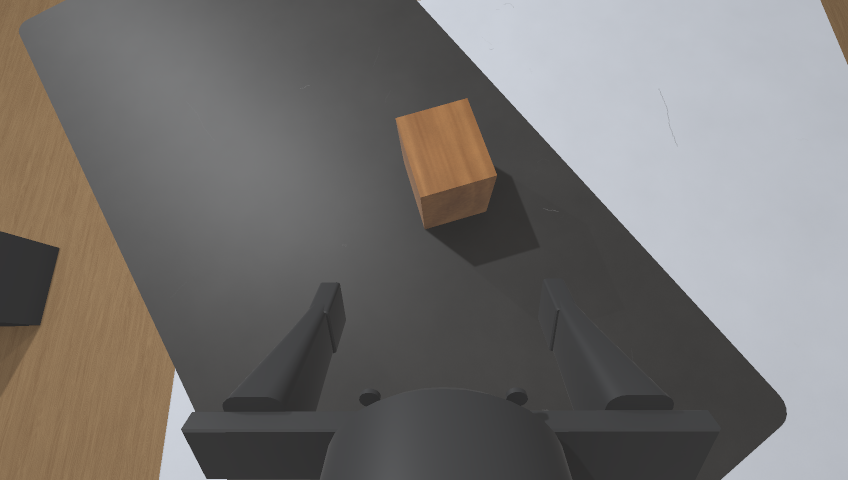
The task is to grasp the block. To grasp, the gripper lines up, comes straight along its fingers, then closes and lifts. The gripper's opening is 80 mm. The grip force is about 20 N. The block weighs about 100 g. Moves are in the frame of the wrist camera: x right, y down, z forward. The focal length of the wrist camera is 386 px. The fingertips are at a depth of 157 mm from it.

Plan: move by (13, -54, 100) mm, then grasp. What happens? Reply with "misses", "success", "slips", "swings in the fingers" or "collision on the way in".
success

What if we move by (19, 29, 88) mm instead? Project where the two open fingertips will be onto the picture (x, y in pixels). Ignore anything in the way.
(401, 324) and (527, 323)

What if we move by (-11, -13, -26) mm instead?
(295, 276) and (530, 272)

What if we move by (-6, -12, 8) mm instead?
(332, 271) and (519, 268)

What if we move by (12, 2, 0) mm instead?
(372, 306) and (569, 303)
